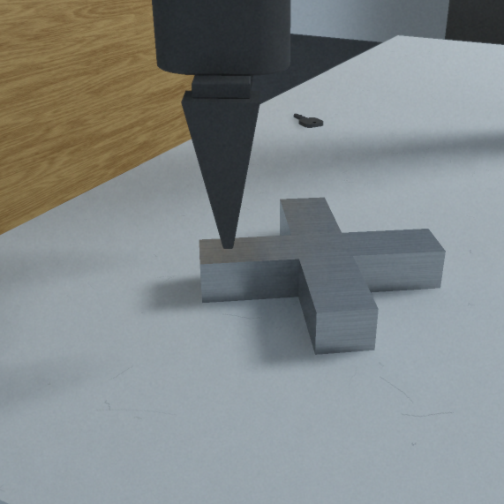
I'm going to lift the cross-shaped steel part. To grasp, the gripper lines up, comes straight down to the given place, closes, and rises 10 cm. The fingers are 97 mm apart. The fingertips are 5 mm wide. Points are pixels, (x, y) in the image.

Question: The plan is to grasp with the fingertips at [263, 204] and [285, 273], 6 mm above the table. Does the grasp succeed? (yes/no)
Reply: no
